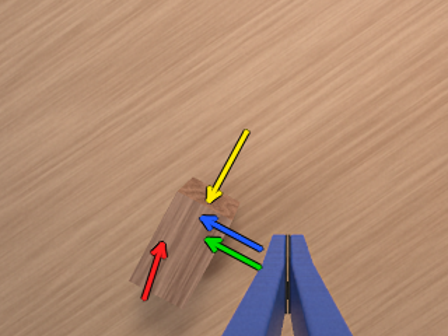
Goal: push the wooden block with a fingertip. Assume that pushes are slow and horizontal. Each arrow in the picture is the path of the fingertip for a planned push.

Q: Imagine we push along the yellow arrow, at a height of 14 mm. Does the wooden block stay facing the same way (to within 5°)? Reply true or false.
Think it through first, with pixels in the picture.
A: The push goes from (246, 131) to (209, 200).
In the picture, it goes mostly down.
The center of mass is at (188, 238).
The push's line passes through the center of mass.
Pushing down, through the center of mass, slides it with almost no turn.
Answer: true
